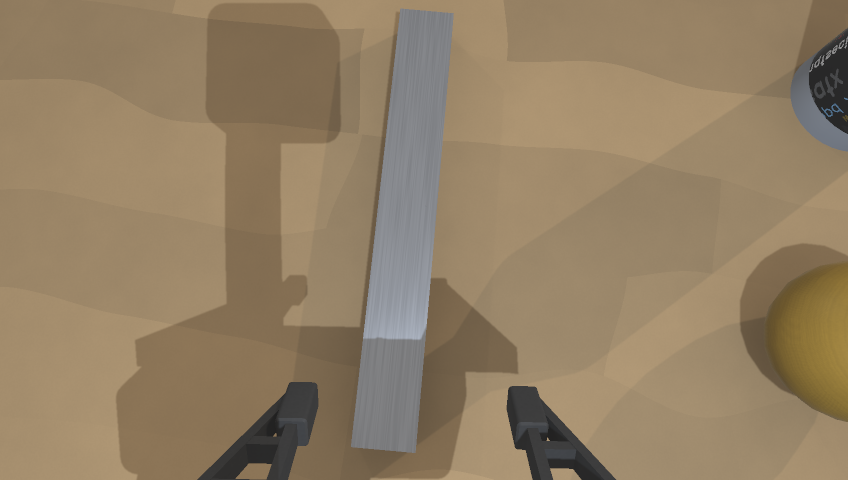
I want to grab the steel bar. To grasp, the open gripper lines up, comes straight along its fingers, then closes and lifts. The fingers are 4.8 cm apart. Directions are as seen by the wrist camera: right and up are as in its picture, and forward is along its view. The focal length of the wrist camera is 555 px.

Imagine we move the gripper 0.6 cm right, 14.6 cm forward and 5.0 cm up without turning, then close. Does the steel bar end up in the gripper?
No

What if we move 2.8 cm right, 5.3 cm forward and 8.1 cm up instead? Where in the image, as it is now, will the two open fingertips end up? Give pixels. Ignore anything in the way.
(428, 121) and (564, 124)

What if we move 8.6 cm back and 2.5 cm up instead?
(151, 383) and (637, 392)
